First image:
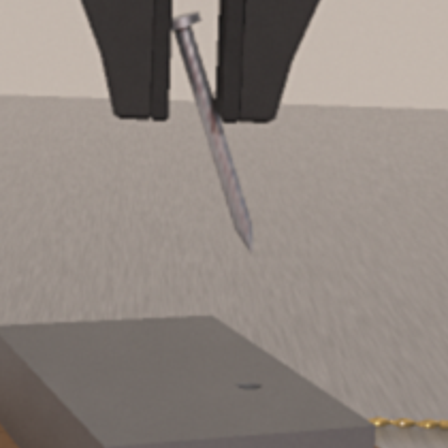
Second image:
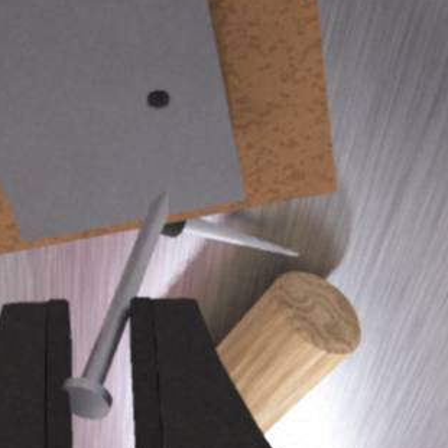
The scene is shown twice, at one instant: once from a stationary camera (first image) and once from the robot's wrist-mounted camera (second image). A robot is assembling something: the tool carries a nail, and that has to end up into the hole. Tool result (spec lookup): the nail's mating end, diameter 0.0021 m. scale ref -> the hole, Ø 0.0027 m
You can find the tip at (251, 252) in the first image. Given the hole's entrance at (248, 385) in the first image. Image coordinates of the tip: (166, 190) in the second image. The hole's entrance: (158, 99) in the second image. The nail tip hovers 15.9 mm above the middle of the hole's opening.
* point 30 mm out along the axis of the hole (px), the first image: (257, 130)
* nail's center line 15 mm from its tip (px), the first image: (213, 128)
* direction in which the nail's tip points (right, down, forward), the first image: [0.27, 0.93, 0.25]
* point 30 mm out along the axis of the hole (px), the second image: (178, 291)
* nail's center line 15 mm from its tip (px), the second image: (126, 293)
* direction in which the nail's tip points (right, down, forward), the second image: [0.31, -0.67, 0.67]
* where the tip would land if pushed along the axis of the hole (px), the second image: (156, 99)
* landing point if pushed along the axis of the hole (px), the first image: (246, 385)
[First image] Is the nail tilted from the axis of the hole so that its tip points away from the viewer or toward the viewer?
away
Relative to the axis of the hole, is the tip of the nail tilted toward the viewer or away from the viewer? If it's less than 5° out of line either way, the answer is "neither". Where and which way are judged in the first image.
neither
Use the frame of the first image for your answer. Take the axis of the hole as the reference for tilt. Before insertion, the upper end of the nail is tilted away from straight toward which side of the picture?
Left
